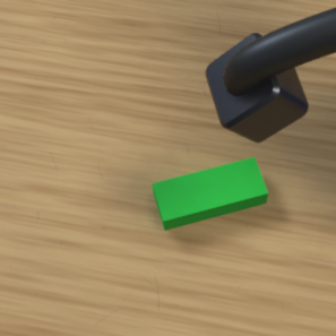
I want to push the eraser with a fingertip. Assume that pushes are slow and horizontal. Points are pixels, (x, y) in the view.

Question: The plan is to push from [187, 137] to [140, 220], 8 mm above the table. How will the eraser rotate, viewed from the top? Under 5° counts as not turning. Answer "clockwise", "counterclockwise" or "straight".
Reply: counterclockwise
